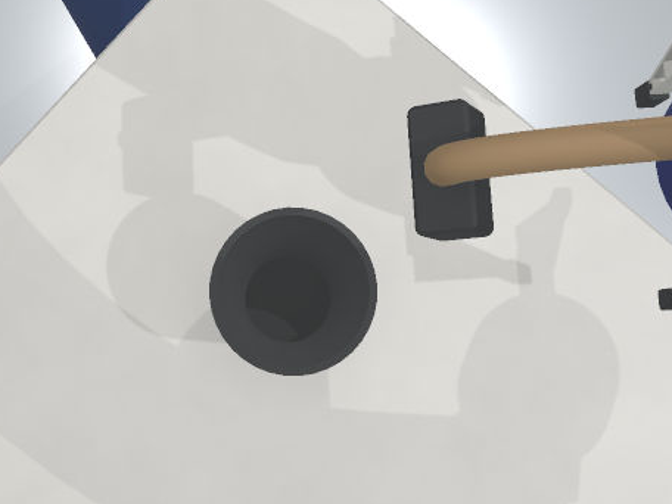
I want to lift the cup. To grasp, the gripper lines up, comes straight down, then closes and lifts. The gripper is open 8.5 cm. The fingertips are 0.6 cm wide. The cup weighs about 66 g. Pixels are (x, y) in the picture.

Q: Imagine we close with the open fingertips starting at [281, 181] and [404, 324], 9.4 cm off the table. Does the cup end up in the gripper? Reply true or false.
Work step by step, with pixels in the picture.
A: Way in: clear.
The fingers overlap it by 0.3 cm from their tips.
They meet a corner or a slope.
That's too steep for friction to hold.
Answer: false
